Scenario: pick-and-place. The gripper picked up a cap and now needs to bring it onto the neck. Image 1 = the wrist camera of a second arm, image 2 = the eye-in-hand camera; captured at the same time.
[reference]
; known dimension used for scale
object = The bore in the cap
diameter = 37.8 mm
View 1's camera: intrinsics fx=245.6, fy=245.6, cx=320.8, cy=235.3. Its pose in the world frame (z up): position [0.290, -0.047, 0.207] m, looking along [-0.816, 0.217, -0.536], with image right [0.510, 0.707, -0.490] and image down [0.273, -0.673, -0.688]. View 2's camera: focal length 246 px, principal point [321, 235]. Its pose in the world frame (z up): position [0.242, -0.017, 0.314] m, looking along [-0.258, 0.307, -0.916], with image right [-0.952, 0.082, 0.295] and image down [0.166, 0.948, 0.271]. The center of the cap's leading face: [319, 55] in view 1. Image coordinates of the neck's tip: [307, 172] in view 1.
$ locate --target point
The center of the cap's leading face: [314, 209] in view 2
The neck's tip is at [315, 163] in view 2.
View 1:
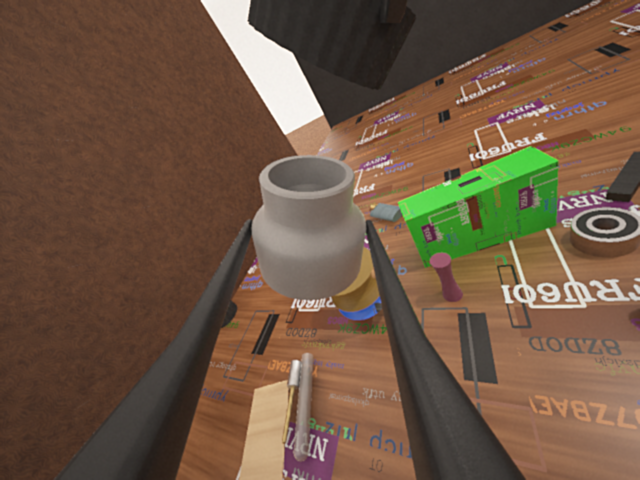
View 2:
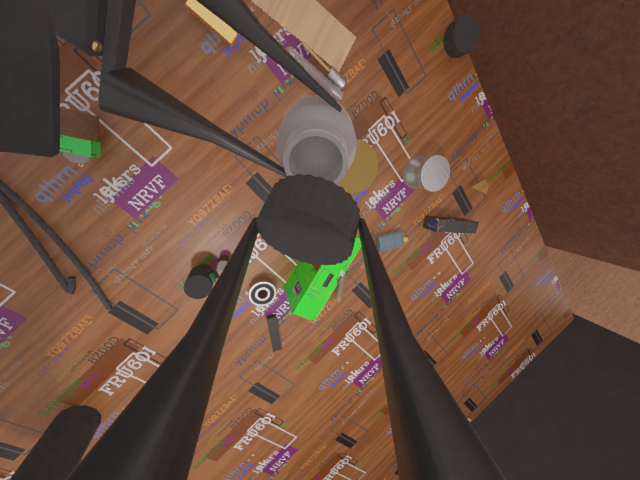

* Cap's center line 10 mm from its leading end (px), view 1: [332, 14]
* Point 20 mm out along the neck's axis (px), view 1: [305, 117]
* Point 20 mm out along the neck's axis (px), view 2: [314, 180]
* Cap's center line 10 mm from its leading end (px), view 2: [308, 226]
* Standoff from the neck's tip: 36.8 mm
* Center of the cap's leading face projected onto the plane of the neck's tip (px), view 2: [316, 173]
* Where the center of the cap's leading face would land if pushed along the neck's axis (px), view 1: [319, 168]

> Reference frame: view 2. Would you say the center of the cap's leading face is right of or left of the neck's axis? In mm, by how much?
Right, 0.6 mm

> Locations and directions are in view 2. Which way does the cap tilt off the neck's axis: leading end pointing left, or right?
Right

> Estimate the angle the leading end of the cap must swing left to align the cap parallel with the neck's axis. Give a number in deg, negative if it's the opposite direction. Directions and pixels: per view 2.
+14.0

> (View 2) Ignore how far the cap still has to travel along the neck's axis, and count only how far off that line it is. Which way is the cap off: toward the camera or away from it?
Away from the camera, 5.9 mm.

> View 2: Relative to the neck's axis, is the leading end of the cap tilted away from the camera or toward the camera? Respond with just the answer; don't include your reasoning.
Toward

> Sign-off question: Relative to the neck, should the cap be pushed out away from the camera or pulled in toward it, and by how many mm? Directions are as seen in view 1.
In toward the camera, 3.4 mm

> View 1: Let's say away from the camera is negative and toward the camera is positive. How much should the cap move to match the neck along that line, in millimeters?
+3.4 mm

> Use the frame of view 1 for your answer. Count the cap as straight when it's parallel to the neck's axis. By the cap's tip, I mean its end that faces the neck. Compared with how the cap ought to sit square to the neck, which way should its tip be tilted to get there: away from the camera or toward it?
Toward it

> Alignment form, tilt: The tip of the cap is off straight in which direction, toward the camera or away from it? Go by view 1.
The tip is off straight by 3.8° away from the camera.
